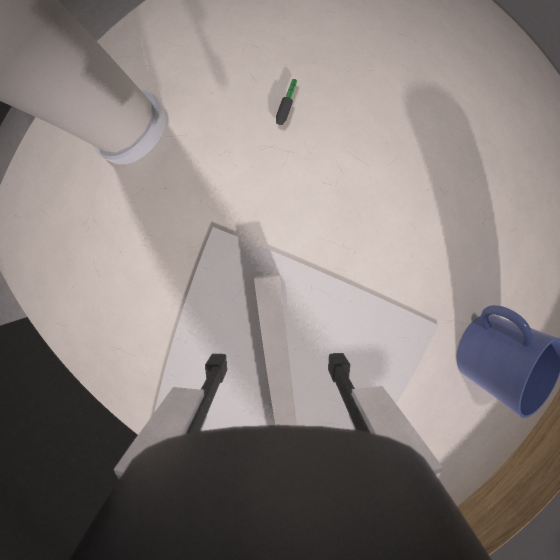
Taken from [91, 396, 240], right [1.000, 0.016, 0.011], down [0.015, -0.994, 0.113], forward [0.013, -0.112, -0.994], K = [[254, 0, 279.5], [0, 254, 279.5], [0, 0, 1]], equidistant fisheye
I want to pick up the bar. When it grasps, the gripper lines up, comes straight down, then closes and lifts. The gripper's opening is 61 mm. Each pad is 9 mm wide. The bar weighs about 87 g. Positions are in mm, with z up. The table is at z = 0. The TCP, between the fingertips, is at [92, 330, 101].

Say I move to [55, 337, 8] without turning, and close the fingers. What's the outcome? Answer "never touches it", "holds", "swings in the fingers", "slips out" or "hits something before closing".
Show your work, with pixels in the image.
Open fingertips: [207, 313] and [270, 313]
Their height above the table: 8 mm
Way in: a finger hits the bar at [271, 322].
Answer: hits something before closing
